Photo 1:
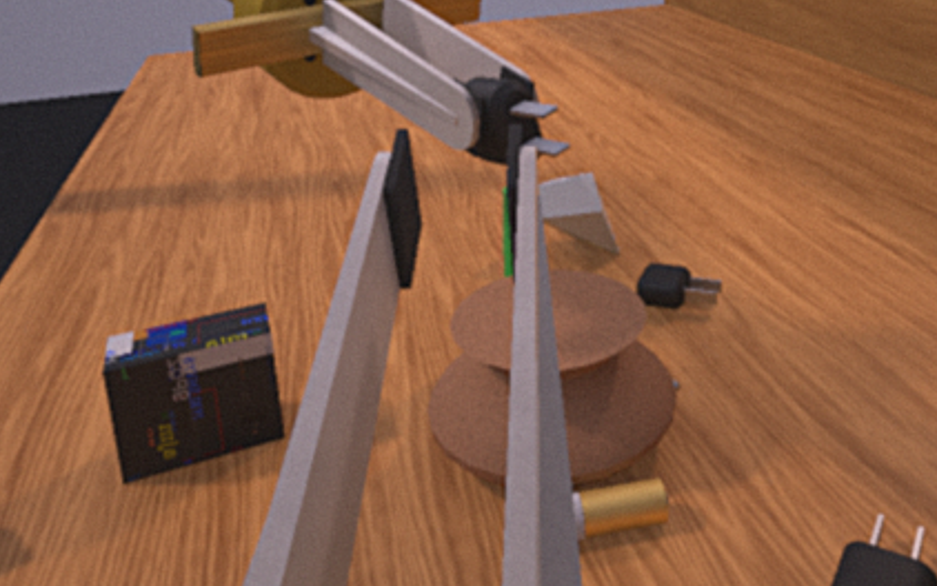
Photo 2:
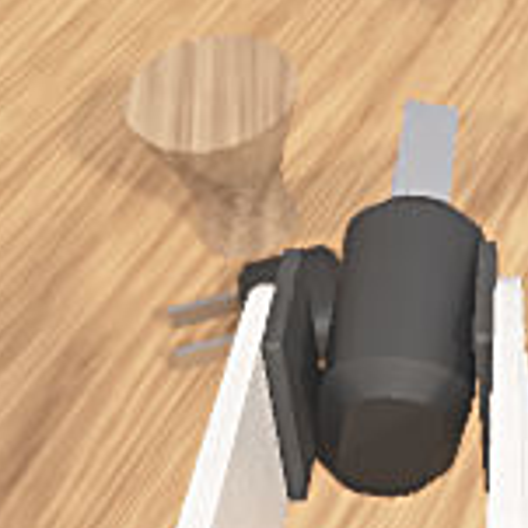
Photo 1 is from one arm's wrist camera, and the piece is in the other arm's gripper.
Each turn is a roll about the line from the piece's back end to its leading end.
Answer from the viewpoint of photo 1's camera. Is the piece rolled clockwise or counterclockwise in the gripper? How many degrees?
counterclockwise, 12°
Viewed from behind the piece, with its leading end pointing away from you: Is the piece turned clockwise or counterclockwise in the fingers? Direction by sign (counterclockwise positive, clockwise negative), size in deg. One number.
-12
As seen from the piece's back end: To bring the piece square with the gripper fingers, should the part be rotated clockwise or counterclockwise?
counterclockwise
